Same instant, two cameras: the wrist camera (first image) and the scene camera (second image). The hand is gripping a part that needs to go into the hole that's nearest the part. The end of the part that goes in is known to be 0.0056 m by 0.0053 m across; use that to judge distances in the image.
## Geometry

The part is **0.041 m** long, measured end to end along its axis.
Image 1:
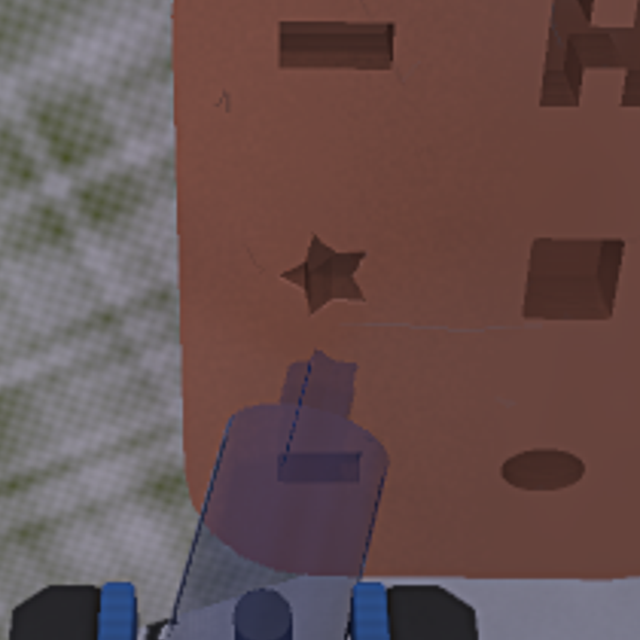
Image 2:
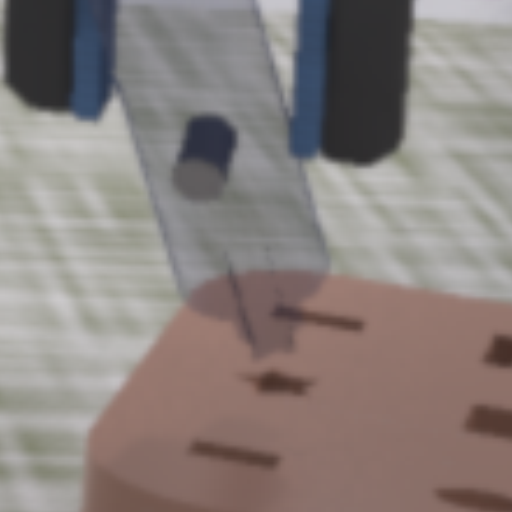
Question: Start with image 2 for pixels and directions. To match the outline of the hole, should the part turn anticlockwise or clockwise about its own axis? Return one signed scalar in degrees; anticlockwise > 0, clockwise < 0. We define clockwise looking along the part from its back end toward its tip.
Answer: 2
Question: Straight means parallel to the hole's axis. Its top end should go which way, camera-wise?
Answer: Away from the camera.
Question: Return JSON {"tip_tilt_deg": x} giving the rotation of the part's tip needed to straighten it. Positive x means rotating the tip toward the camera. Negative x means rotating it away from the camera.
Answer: {"tip_tilt_deg": 23}
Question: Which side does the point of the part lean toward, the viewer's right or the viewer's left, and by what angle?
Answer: The viewer's right, 17°
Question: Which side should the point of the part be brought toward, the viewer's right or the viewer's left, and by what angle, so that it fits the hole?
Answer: The viewer's left, 17°
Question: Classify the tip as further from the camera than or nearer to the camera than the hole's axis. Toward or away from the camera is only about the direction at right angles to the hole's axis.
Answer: nearer
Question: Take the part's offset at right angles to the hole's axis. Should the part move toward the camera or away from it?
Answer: away
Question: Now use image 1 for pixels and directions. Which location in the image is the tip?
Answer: [327, 369]
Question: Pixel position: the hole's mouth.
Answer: [326, 277]
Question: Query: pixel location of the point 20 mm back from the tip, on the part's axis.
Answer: [265, 602]
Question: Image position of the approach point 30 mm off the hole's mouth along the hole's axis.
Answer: [339, 515]
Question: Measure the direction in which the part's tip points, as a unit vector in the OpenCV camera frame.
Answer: [0.24, -0.87, 0.43]
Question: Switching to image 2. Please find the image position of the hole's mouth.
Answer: [278, 382]
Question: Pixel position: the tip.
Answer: [273, 339]
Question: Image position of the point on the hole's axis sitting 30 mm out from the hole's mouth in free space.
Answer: [309, 26]
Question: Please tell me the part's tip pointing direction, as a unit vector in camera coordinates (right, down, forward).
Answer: [0.29, 0.86, 0.41]
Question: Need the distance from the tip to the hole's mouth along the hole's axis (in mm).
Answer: 5.2 mm
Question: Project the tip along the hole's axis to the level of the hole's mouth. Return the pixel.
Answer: [267, 402]
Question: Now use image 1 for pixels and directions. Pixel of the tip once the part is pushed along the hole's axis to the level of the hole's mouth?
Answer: [325, 334]
